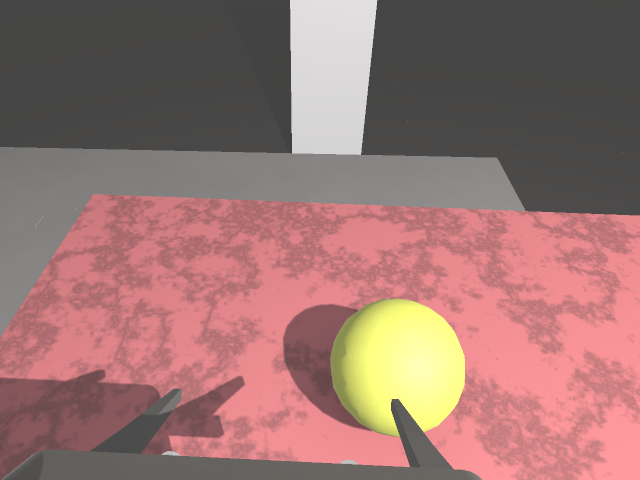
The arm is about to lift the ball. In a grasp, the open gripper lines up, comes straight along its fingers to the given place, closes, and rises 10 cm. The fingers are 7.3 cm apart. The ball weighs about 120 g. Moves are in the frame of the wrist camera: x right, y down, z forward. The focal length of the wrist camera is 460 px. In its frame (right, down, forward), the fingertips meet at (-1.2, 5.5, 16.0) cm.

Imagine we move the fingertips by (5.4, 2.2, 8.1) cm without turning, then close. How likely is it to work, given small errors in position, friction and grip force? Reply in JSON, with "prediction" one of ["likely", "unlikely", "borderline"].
{"prediction": "borderline"}

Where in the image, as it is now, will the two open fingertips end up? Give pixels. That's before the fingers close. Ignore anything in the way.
(331, 384) and (470, 391)

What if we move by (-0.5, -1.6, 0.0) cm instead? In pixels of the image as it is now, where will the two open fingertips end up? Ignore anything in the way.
(166, 348) and (375, 358)

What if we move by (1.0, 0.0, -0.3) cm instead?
(207, 397) and (421, 407)

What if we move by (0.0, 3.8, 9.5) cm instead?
(233, 404) and (364, 410)
